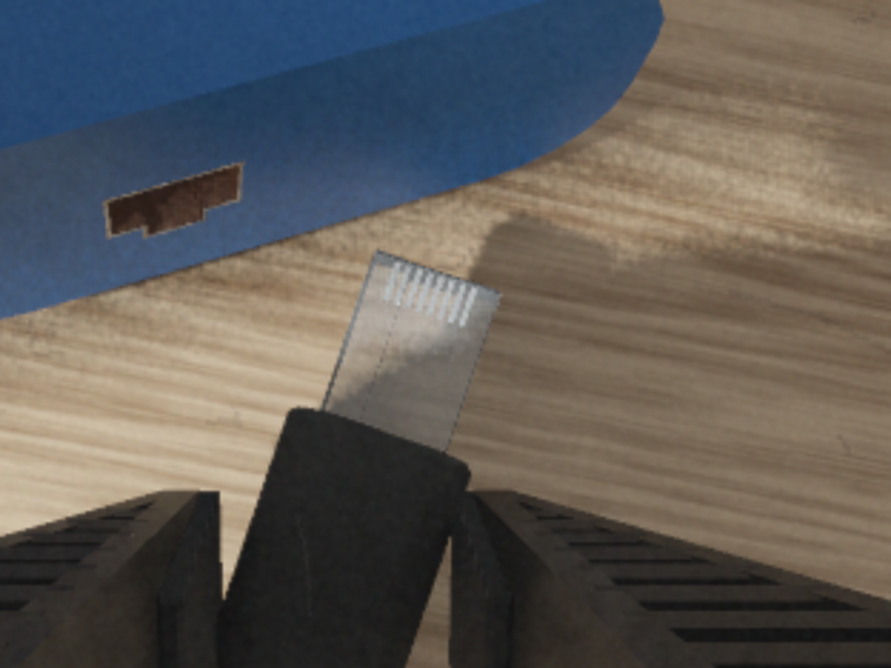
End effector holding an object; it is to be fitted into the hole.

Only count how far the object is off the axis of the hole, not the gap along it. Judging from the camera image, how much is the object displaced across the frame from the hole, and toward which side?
19.4 mm toward the right
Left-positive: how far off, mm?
-19.4 mm
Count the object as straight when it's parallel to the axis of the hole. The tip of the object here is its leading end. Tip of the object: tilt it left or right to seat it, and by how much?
Left by 39°
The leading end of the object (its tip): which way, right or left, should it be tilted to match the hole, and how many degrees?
Left, 39°
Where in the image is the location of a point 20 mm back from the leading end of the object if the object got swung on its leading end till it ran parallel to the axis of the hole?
(516, 484)
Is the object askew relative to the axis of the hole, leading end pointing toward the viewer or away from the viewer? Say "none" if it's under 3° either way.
toward
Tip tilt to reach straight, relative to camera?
6° away from the camera.
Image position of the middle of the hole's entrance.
(174, 200)
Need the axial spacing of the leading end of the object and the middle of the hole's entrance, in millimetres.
13.7
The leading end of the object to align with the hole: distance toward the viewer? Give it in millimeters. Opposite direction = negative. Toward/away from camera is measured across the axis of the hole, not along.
+4.4
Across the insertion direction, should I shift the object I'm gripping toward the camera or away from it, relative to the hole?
I should shift it toward the camera.
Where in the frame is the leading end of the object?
(436, 277)
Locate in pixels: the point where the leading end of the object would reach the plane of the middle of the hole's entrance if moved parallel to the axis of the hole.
(384, 140)
